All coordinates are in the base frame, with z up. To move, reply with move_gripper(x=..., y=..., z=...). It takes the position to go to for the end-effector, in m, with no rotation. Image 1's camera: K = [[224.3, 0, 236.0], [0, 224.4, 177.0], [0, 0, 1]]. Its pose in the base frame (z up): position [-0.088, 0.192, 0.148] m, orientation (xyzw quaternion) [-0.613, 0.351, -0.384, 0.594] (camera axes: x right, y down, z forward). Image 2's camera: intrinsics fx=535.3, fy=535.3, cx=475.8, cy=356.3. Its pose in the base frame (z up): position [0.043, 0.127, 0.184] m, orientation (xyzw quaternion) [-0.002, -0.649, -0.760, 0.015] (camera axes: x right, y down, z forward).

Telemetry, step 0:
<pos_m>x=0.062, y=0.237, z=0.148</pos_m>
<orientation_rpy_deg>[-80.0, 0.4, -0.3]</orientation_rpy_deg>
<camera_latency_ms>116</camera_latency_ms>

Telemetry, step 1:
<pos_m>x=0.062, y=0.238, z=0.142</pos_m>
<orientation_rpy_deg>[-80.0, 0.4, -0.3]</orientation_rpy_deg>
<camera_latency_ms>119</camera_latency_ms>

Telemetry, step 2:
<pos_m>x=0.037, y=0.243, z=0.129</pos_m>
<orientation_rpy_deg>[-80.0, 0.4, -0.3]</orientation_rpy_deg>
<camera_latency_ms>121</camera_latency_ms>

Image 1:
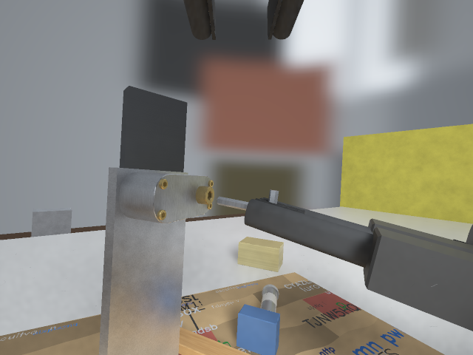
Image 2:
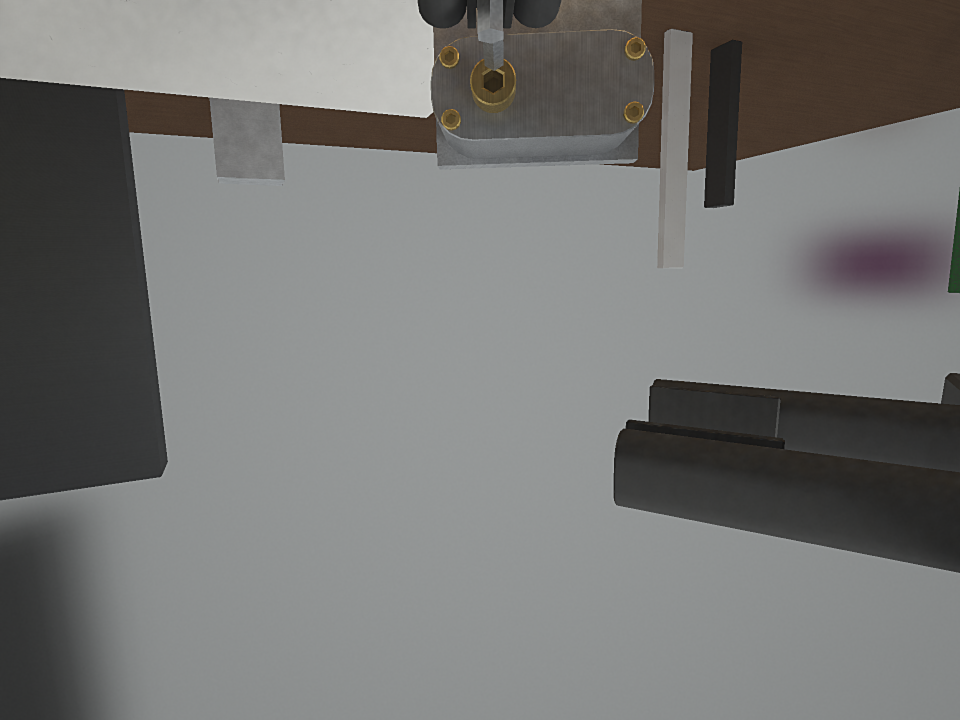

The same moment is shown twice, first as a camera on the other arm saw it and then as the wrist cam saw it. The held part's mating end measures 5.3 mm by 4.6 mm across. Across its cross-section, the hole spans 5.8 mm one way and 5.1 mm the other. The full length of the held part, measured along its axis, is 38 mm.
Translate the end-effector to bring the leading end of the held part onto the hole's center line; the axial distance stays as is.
move_gripper(x=0.037, y=0.243, z=0.131)
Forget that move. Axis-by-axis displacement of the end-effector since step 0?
x=-0.025, y=0.006, z=-0.019
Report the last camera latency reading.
121 ms
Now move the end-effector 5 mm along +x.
move_gripper(x=0.042, y=0.243, z=0.129)
